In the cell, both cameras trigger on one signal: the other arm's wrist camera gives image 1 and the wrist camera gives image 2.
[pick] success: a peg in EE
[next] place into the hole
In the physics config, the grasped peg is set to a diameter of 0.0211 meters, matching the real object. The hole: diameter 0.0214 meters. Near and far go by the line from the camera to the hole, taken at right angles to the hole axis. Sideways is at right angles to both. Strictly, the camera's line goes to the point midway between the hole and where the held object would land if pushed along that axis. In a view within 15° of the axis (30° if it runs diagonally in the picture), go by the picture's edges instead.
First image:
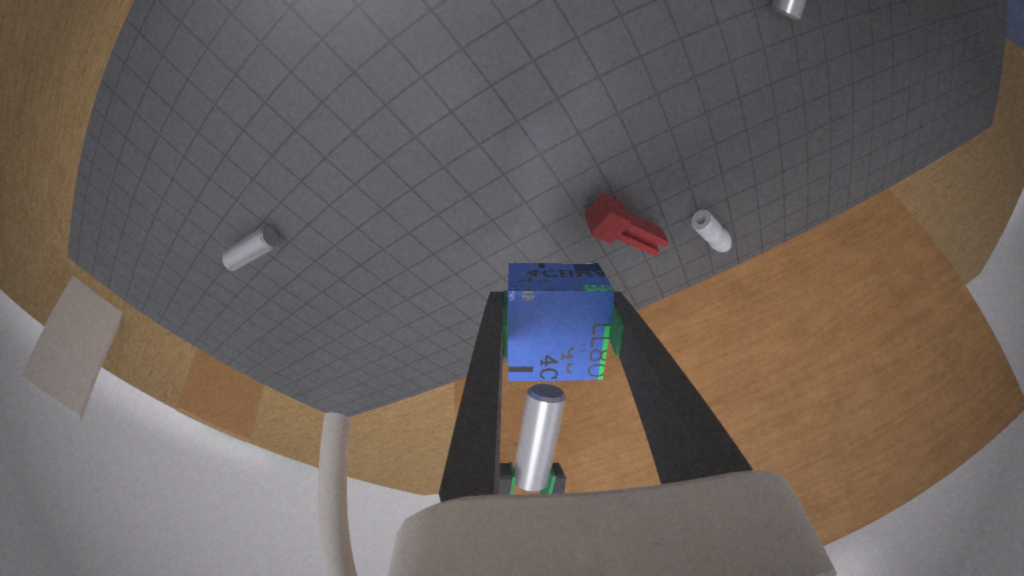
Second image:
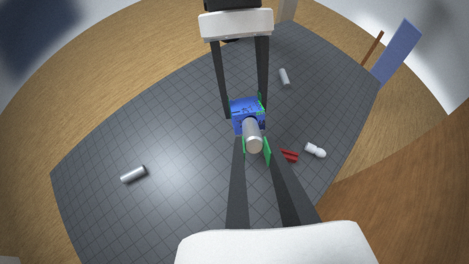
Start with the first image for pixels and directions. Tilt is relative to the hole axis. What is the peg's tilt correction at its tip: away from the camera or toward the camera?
The tip needs 15° toward the camera.
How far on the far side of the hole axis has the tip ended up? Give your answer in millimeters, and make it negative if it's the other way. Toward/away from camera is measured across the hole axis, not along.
-6.1
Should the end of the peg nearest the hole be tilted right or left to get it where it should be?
left
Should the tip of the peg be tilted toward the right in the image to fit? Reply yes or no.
no
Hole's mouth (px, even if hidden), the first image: (554, 363)
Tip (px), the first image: (547, 390)
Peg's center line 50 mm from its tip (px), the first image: (532, 467)
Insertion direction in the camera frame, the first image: [0.00, -0.91, -0.40]
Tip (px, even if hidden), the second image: (249, 124)
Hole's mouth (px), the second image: (250, 121)
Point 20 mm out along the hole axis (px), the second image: (253, 129)
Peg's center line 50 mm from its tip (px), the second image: (253, 141)
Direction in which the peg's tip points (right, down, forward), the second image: [0.00, -0.40, 0.92]
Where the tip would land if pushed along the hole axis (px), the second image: (247, 118)
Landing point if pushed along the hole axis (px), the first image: (548, 369)
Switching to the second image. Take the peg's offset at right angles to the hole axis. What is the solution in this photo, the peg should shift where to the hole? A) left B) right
B
